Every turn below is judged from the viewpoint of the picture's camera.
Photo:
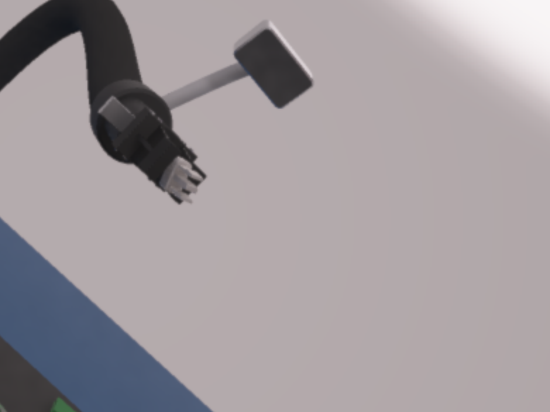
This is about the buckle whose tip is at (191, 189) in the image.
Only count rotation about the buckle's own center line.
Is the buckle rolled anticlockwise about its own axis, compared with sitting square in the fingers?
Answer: Yes
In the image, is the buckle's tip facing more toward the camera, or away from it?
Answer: Toward
